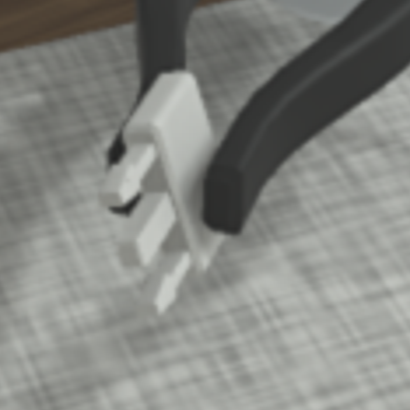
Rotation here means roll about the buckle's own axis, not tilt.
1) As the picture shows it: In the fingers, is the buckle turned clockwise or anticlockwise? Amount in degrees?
17.6° anticlockwise
